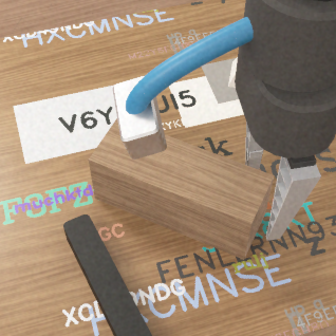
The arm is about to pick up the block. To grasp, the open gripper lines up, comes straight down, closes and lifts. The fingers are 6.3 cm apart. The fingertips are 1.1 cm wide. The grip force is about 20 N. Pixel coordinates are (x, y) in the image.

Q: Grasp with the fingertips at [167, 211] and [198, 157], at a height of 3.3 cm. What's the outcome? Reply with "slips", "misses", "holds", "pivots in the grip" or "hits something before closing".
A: holds
